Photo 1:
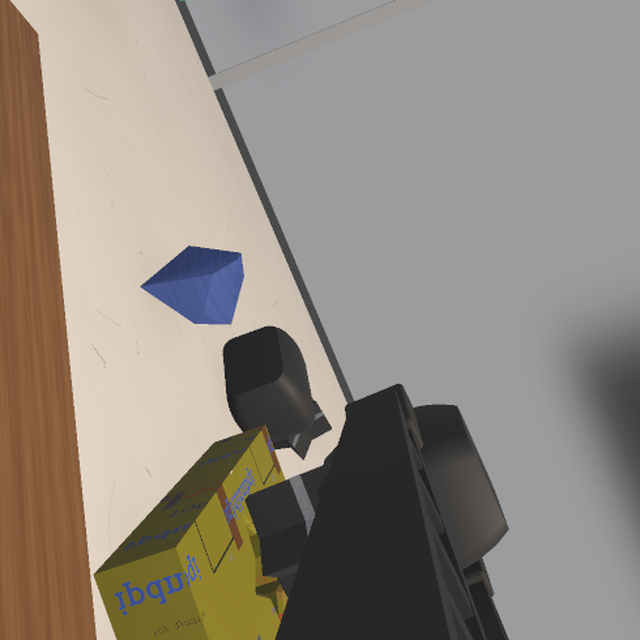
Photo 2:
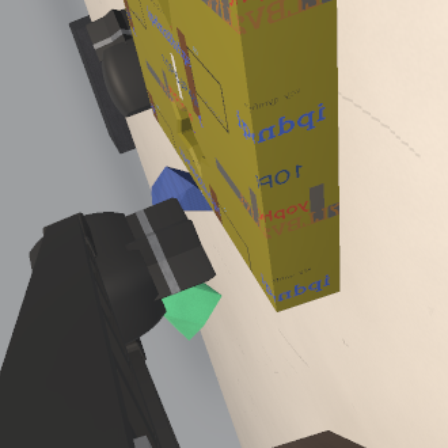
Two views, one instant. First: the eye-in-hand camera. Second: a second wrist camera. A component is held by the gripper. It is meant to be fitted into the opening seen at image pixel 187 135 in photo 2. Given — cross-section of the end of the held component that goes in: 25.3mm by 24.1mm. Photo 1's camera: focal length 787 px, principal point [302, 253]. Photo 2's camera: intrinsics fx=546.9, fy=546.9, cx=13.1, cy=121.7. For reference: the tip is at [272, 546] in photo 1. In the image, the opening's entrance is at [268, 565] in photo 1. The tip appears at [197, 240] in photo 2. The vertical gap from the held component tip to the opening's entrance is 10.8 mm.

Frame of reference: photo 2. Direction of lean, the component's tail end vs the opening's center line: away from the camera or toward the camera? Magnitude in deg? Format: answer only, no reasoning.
away, 2°
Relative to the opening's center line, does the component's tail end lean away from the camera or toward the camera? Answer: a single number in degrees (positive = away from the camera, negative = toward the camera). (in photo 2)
2
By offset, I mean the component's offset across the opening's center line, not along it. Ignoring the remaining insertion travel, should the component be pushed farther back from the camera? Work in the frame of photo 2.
Yes.
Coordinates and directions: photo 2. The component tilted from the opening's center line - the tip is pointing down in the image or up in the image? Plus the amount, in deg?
up, 2°
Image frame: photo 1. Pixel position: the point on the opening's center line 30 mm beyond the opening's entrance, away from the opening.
[386, 527]
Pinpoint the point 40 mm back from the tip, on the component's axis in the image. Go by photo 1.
[455, 473]
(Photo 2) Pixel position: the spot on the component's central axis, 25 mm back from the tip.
[112, 273]
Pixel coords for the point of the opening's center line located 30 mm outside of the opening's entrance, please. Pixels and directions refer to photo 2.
[94, 169]
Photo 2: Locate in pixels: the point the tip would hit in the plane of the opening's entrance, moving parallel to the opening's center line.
[234, 226]
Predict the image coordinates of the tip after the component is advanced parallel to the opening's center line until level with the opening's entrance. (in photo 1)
[223, 561]
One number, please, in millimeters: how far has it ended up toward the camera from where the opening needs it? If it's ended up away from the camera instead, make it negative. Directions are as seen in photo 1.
+30.0 mm
